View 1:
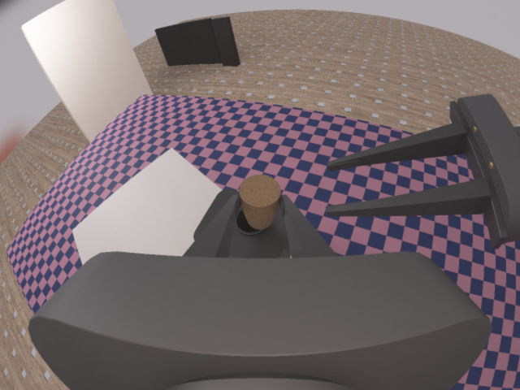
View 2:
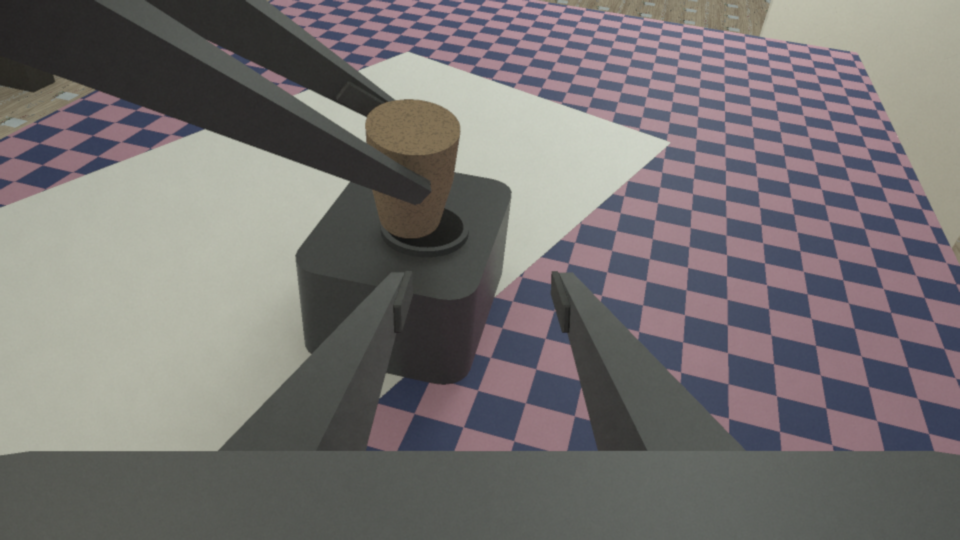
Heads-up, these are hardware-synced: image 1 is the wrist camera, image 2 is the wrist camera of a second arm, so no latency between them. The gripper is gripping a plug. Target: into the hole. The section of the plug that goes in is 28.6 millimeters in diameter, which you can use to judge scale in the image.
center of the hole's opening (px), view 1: (251, 218)
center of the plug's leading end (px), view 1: (260, 218)
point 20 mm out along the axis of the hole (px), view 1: (247, 206)
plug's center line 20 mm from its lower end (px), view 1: (260, 205)
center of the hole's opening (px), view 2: (425, 225)
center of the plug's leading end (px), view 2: (409, 217)
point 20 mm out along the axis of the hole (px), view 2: (426, 179)
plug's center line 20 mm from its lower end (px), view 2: (411, 173)
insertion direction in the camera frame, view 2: [-0.08, 0.79, 0.61]
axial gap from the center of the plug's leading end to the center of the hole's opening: 0.98 cm
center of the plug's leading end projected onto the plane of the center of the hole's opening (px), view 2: (409, 239)
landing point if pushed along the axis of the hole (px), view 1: (261, 224)
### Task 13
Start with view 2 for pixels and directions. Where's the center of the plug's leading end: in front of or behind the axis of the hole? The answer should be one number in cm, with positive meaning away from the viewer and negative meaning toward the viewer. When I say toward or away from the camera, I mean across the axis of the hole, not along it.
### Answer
-0.98
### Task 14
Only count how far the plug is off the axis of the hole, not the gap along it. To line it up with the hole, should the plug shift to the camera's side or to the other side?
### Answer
the other side
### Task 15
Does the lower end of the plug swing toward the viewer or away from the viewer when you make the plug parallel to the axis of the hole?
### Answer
toward
